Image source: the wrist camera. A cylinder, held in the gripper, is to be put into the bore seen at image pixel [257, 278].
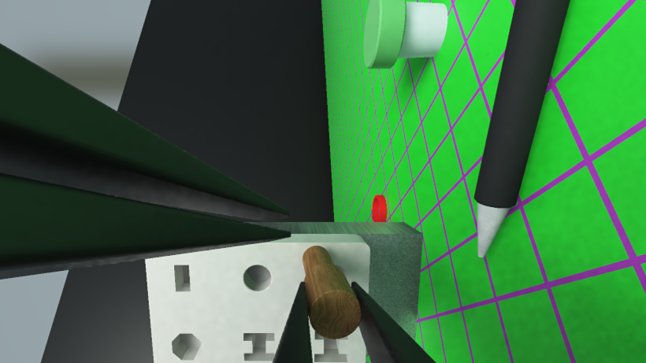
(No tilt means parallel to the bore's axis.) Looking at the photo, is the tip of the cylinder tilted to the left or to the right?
To the left.

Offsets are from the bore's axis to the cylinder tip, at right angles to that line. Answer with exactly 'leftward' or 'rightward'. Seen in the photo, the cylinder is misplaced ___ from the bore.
rightward

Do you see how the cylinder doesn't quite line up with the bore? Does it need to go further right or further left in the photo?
It needs to go further left.

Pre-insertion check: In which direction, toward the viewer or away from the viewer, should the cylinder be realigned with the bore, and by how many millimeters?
Away from the viewer, 15 mm

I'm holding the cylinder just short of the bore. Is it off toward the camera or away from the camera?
It's off toward the camera.
